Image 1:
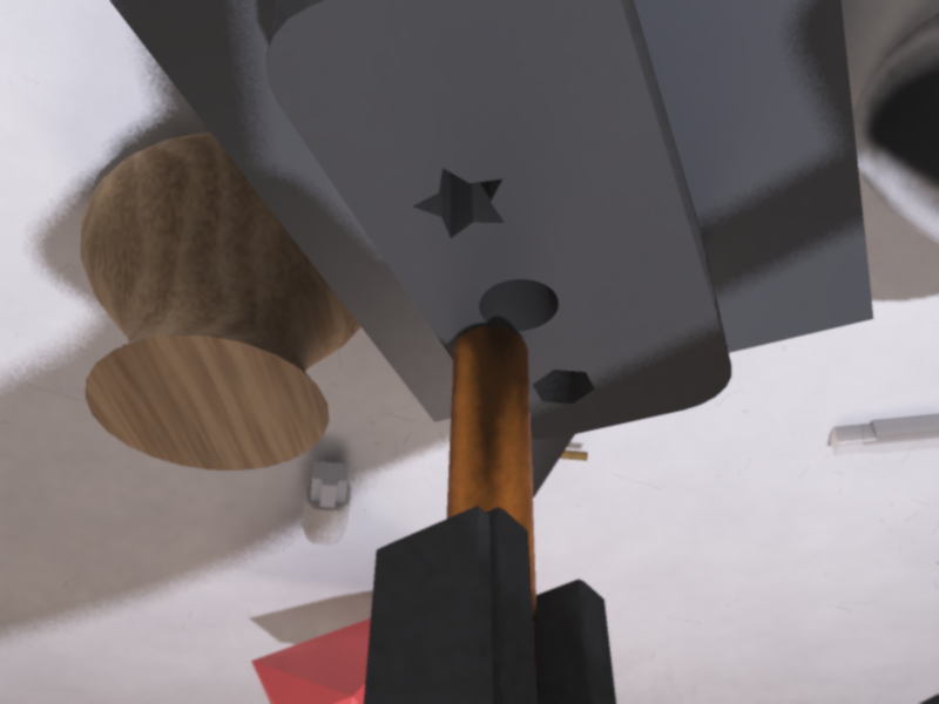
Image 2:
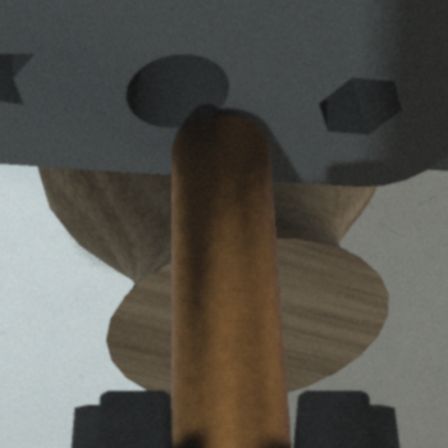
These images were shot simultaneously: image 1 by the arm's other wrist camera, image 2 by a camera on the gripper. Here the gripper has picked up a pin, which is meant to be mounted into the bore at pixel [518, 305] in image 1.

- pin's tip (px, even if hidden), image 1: [490, 348]
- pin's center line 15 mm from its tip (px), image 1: [490, 423]
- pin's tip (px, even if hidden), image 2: [220, 144]
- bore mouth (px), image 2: [177, 92]
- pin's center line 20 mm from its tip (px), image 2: [225, 279]
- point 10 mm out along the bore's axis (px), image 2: [189, 158]
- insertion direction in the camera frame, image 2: [-0.13, -0.74, 0.66]
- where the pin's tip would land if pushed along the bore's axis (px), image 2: [219, 138]
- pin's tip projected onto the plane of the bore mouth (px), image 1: [490, 343]
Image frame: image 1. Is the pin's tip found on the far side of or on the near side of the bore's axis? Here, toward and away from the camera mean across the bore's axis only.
far side
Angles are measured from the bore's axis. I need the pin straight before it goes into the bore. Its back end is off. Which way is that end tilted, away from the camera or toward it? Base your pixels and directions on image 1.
Toward the camera.
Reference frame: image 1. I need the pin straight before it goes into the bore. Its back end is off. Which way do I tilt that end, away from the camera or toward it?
Away from the camera.
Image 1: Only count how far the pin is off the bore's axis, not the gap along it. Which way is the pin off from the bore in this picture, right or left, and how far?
Left, 4.5 mm
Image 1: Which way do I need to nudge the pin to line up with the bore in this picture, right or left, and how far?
Right, 4.5 mm
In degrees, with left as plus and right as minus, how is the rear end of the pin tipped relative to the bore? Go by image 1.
+2°
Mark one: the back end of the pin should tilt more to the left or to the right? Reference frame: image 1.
right
